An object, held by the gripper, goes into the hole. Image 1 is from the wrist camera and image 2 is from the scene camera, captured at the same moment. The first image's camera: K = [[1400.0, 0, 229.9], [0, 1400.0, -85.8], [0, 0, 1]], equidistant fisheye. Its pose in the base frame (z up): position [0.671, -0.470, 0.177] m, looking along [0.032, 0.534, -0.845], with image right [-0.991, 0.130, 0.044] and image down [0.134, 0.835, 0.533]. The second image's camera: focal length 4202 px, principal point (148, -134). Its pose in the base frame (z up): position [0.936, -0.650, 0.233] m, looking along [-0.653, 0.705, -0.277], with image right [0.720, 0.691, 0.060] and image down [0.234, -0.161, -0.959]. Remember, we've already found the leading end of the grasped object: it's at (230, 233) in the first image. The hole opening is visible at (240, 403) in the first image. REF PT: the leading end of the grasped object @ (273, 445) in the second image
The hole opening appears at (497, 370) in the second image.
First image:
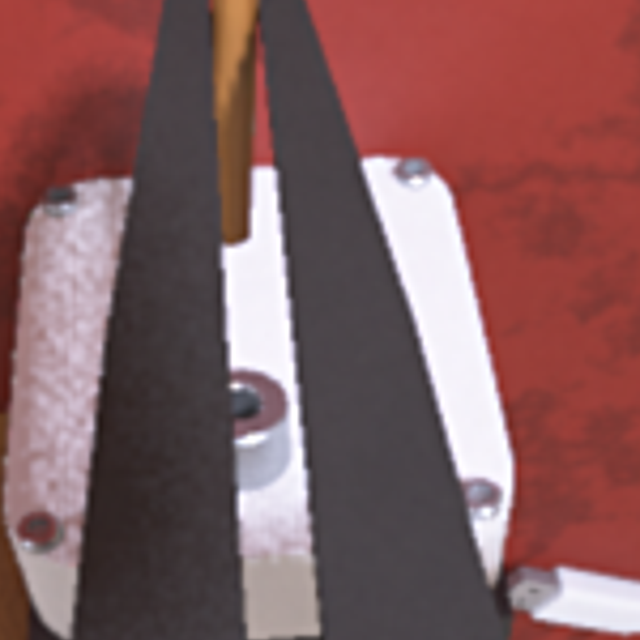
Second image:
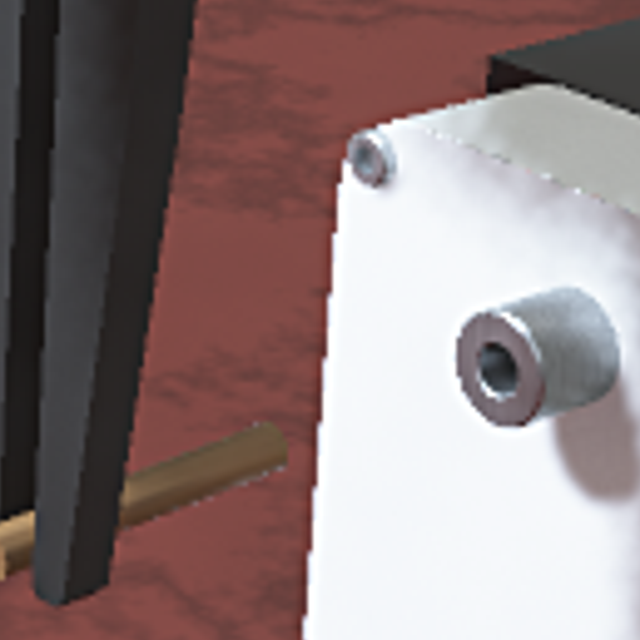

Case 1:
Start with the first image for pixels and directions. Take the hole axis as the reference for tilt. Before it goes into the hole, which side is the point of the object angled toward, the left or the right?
It's angled toward the left.
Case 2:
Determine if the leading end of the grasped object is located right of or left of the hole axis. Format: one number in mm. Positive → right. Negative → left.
1
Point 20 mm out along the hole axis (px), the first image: (230, 306)
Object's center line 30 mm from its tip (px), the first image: (234, 16)
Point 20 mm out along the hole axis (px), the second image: (364, 413)
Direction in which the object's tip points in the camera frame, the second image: [0.79, -0.22, 0.57]
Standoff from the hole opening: 32 mm
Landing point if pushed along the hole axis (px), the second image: (490, 374)
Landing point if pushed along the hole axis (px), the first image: (246, 398)
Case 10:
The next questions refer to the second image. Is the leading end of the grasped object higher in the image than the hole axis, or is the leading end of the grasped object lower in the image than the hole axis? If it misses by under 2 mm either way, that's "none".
none
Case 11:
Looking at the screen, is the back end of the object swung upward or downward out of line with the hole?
downward
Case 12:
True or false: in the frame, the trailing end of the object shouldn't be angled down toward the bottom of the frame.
True
